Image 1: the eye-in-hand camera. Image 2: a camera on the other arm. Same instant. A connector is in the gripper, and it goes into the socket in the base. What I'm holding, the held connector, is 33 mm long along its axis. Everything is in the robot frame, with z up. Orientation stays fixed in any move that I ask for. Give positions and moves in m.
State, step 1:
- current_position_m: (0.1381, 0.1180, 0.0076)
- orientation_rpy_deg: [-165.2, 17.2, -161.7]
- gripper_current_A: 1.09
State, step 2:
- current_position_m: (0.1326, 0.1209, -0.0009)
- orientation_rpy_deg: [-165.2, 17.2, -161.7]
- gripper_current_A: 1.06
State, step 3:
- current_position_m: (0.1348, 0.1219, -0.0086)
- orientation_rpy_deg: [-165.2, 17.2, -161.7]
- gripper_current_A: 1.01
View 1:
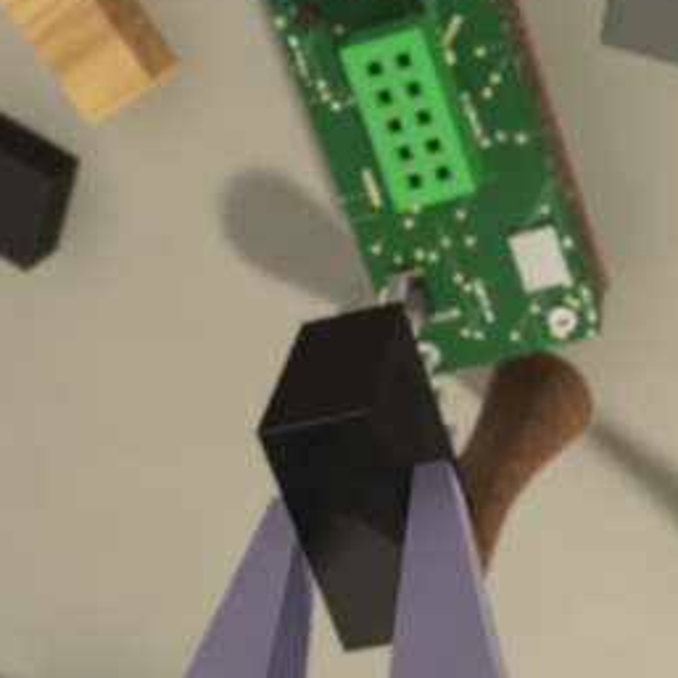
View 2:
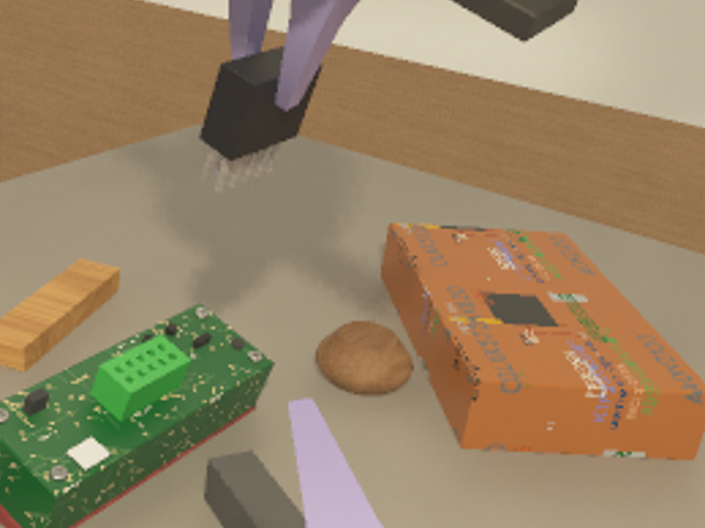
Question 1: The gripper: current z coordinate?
-0.0086 m
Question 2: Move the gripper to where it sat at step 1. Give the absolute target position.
(0.1381, 0.1180, 0.0076)
